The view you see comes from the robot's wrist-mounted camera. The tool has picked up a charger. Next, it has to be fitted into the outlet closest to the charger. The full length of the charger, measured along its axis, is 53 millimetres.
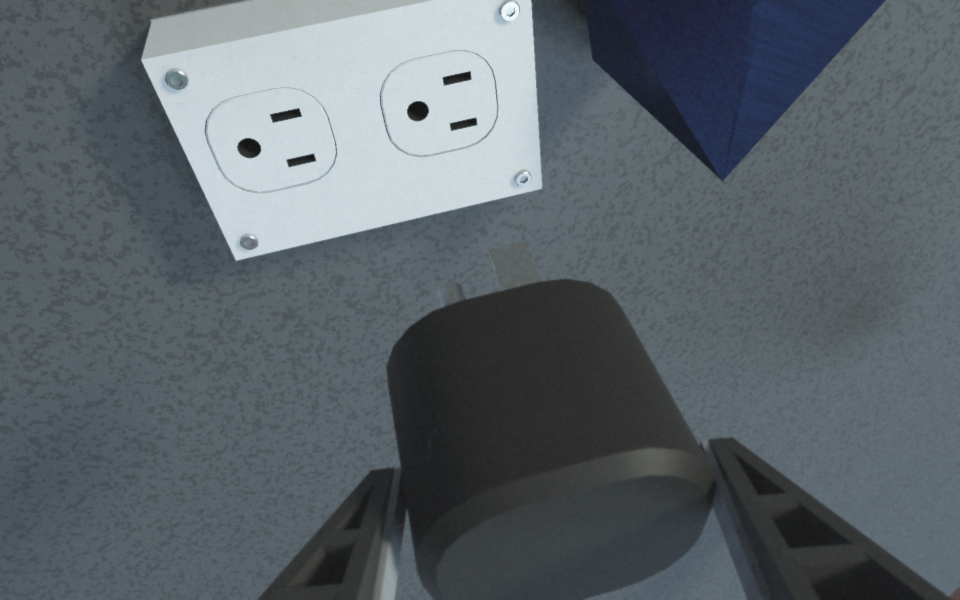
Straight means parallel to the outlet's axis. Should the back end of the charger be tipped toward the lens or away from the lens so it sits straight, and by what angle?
Away from the lens, 2.5°

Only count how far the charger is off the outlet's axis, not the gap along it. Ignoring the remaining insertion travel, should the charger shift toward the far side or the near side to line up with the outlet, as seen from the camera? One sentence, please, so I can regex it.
It should shift toward the far side.

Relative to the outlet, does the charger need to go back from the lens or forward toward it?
Back from the lens, 3.4 mm.

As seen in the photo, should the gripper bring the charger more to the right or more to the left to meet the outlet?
It should bring it more to the right.

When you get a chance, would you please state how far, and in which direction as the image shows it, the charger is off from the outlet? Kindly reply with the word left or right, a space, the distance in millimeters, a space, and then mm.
left 5.4 mm
